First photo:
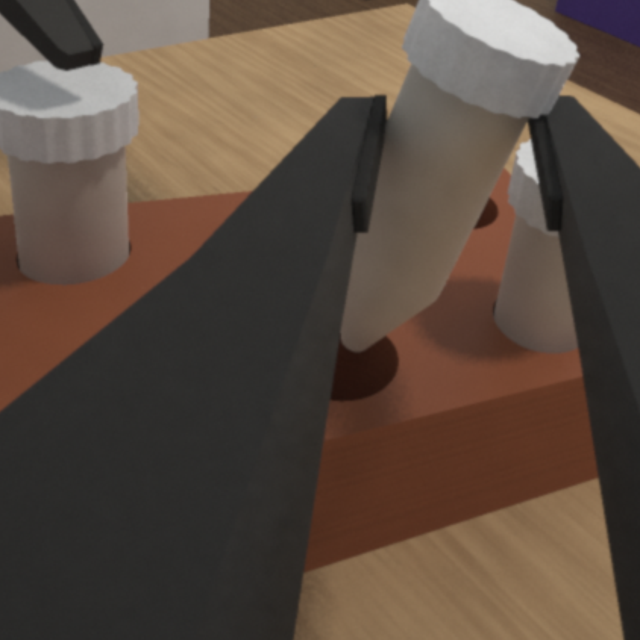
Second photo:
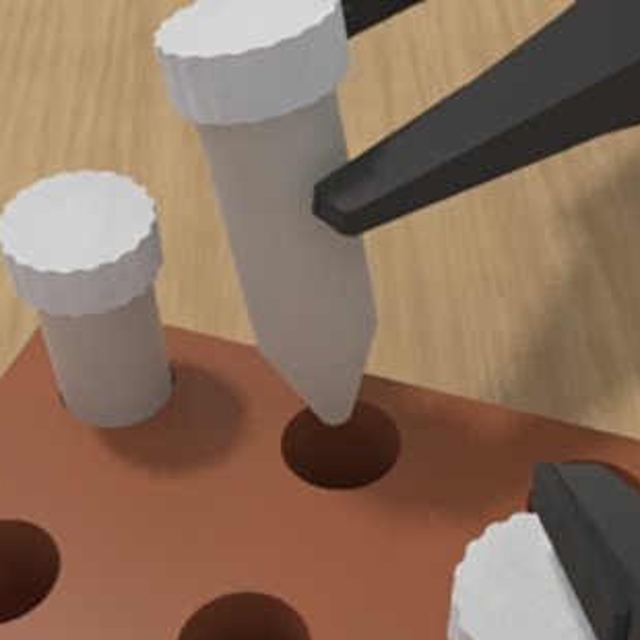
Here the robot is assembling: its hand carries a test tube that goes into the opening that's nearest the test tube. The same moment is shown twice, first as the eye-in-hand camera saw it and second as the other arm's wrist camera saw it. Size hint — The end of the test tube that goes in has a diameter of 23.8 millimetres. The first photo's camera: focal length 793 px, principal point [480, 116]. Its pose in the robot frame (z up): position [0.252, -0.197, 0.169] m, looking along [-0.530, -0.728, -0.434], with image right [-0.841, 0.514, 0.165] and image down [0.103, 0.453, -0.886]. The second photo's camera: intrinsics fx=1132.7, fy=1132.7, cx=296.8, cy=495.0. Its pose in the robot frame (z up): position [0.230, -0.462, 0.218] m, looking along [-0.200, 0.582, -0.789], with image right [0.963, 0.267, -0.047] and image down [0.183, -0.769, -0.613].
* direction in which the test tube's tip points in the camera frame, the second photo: [0.20, 0.73, 0.65]
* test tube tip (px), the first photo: [354, 341]
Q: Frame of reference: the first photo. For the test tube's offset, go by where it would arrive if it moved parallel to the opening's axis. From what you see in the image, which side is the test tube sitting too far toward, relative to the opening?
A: The right
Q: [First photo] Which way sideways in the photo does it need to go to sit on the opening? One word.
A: left
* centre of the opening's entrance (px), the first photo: [343, 358]
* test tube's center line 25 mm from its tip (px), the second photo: [312, 312]
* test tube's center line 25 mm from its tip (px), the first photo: [394, 255]
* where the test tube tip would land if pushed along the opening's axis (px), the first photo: [352, 362]
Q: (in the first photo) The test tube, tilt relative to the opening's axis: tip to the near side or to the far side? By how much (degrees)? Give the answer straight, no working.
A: 1° to the far side
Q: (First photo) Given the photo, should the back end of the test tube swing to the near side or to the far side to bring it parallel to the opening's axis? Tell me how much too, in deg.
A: 1° to the far side
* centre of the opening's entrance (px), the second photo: [340, 443]
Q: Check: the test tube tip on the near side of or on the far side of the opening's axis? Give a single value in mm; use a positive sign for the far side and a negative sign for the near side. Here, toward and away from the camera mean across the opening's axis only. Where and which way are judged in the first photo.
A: -1
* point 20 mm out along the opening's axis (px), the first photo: [351, 287]
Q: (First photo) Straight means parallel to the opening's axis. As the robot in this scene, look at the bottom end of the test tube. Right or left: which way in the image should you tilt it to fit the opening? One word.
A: right
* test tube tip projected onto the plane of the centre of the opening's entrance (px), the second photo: [336, 435]
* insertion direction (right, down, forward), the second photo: [0.05, 0.61, 0.79]
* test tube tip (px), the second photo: [336, 415]
